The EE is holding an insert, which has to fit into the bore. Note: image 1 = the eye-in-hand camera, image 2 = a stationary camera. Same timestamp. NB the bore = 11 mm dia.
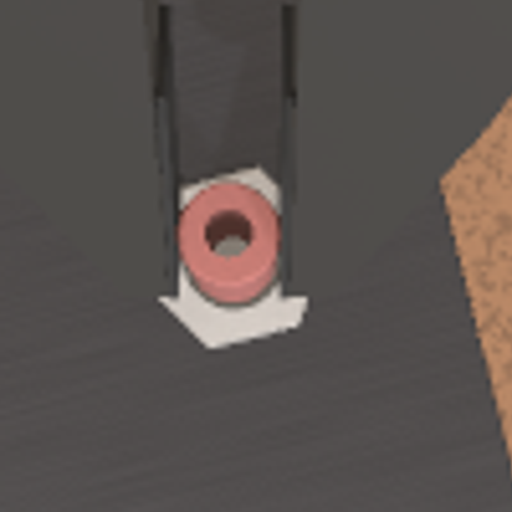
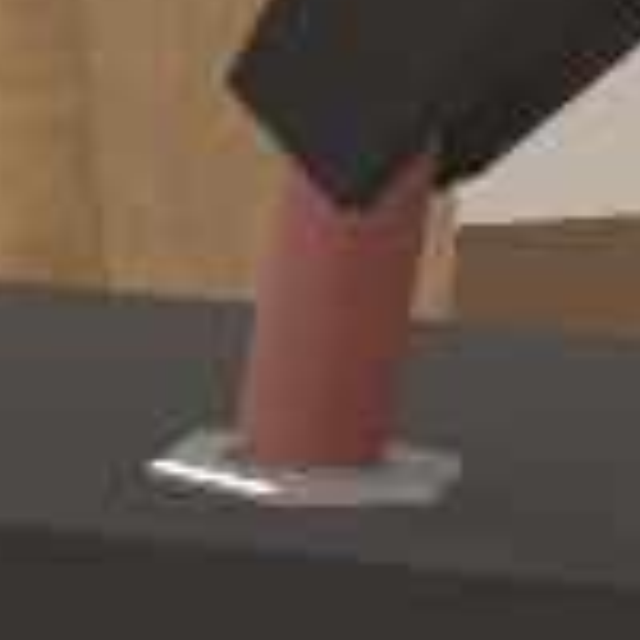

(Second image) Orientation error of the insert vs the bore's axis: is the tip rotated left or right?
left
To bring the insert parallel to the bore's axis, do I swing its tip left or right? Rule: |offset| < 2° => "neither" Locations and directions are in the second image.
right
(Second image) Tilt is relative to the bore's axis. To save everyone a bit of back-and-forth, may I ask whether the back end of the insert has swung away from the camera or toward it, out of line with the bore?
Toward
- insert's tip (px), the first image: (232, 258)
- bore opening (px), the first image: (233, 259)
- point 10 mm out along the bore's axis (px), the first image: (232, 264)
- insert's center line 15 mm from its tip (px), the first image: (230, 245)
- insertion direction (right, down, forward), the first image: [0.00, -0.08, 1.00]
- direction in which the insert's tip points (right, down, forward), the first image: [0.00, 0.05, 1.00]
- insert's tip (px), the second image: (310, 446)
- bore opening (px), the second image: (307, 458)
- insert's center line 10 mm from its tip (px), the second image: (337, 292)
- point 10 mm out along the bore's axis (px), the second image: (315, 301)
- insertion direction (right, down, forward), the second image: [-0.04, 1.00, 0.07]
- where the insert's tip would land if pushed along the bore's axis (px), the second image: (309, 458)
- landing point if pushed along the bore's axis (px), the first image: (232, 258)
